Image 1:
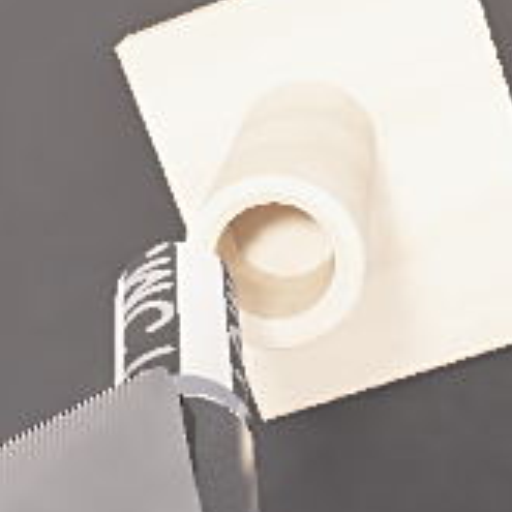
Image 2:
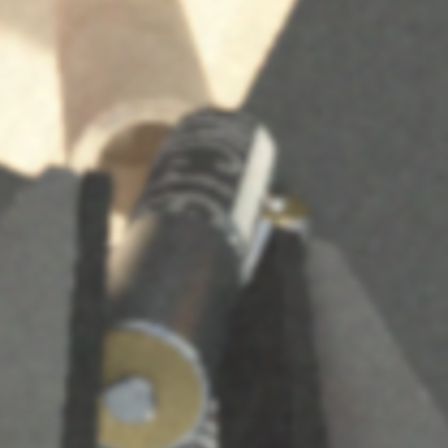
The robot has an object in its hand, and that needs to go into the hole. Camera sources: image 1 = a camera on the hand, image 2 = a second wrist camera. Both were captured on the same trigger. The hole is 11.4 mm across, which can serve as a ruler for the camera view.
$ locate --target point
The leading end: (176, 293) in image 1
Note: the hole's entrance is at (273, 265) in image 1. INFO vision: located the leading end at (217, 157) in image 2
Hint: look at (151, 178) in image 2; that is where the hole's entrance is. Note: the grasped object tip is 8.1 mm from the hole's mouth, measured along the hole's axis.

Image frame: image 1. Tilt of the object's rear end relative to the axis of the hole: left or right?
Right
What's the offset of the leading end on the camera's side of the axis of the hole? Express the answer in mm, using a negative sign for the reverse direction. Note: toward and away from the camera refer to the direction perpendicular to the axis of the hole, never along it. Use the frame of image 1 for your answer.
-3.0
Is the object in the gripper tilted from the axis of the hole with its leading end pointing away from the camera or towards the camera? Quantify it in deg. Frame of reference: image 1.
8 deg towards
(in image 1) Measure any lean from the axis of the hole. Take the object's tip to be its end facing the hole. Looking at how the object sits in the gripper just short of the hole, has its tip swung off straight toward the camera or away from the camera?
Its tip has swung 8° toward the camera.
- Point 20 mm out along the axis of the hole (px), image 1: (252, 337)
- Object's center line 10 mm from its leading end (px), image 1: (179, 353)
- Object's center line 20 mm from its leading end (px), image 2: (185, 247)
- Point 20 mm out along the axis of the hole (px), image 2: (171, 274)
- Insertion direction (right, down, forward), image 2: [-0.08, -0.24, 0.97]
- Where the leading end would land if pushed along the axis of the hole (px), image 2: (207, 123)
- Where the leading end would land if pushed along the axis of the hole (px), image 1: (188, 267)
